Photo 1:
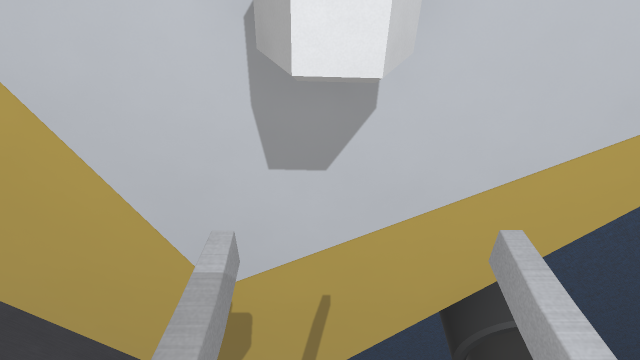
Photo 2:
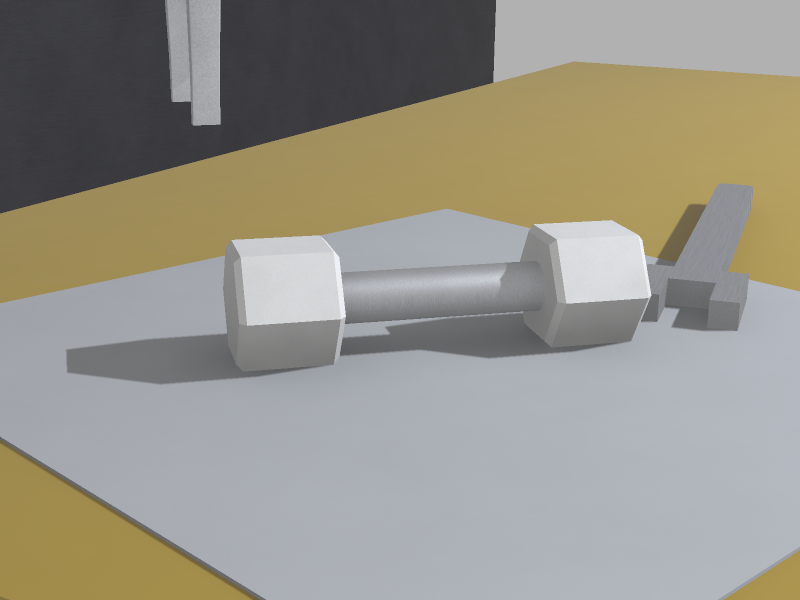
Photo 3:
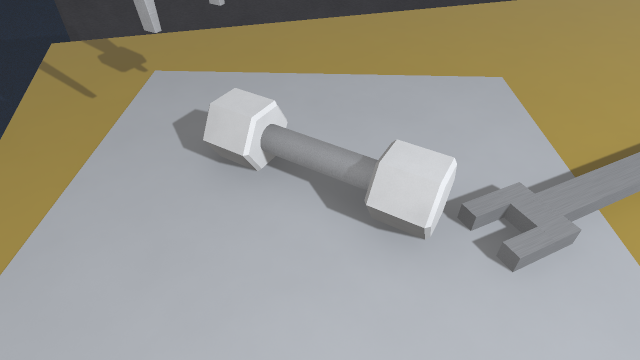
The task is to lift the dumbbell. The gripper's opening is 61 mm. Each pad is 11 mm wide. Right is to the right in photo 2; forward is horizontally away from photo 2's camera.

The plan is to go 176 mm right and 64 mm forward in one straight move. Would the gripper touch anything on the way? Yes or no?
No
